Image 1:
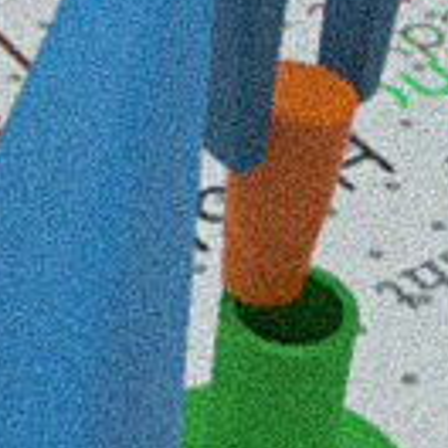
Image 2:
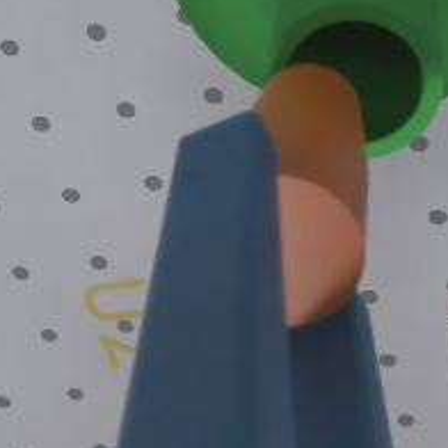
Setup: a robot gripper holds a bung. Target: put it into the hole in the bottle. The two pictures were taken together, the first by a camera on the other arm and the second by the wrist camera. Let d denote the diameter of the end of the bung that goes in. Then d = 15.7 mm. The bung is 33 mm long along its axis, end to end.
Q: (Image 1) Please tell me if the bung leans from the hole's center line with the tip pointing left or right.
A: left
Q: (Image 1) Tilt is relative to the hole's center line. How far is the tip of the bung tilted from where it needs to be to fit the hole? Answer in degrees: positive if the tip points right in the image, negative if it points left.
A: -3°
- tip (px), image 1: (260, 279)
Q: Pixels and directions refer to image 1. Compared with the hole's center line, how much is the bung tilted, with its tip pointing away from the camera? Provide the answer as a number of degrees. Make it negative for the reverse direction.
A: -4
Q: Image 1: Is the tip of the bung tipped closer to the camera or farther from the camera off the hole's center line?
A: closer
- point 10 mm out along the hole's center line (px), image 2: (351, 125)
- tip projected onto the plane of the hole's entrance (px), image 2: (309, 105)
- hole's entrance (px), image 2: (353, 83)
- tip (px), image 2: (308, 111)
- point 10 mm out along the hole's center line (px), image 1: (297, 256)
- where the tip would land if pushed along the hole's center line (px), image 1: (259, 287)
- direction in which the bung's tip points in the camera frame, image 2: [0.15, -0.42, 0.90]
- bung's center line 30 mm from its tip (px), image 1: (294, 110)
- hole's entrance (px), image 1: (289, 307)
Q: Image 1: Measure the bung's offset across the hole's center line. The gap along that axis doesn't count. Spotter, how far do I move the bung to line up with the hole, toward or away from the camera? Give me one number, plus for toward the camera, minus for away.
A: +3.3 mm
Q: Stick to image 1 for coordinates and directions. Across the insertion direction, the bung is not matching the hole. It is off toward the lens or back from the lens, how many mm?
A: Back from the lens, 3.3 mm.
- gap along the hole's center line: 1.6 mm
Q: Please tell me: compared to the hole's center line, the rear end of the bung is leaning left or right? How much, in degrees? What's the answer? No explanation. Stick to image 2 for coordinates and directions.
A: left, 2 deg
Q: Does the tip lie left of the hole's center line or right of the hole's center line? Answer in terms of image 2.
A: left
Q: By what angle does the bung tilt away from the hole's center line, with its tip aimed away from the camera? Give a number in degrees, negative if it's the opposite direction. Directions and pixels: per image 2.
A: 4
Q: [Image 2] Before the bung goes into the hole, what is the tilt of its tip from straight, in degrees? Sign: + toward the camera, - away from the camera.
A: -4°
